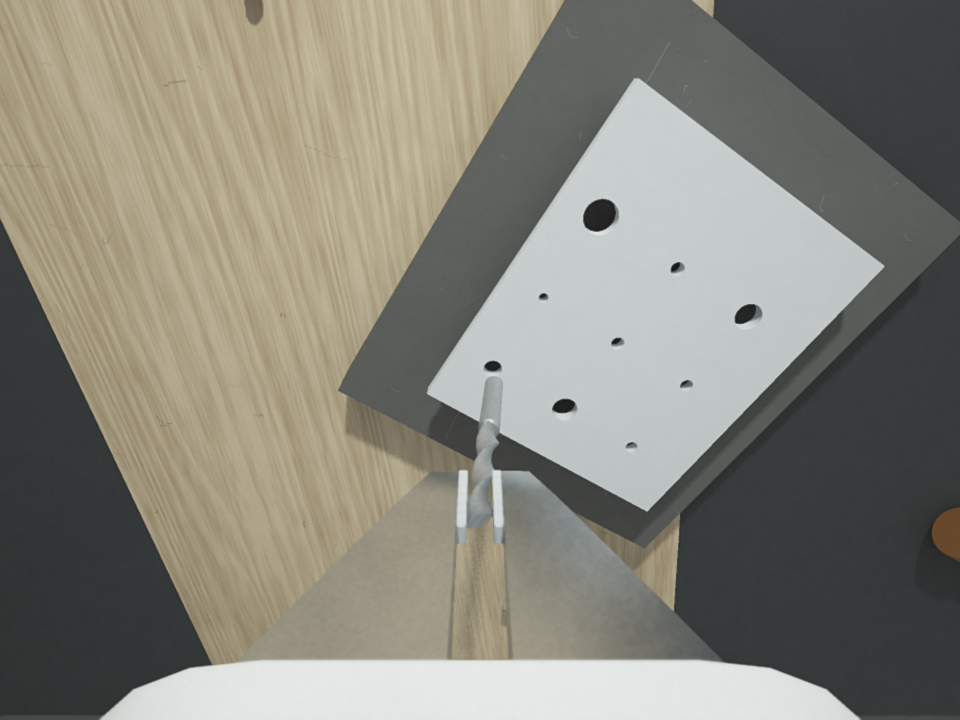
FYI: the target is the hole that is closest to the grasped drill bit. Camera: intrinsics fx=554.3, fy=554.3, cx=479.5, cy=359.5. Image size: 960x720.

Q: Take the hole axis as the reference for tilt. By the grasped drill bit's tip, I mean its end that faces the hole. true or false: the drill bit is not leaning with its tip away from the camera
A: false
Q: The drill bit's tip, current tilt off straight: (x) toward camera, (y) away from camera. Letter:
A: y
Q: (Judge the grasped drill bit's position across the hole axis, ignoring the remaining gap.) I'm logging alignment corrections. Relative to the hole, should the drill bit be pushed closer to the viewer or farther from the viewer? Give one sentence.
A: It should be pushed farther from the viewer.
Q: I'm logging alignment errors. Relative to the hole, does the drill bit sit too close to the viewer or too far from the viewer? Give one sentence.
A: It sits too close to the viewer.
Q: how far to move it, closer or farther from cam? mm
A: farther, 3.7 mm
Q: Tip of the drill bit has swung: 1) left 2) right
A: 2
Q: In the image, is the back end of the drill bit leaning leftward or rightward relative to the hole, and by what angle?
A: Leftward, 3.5°
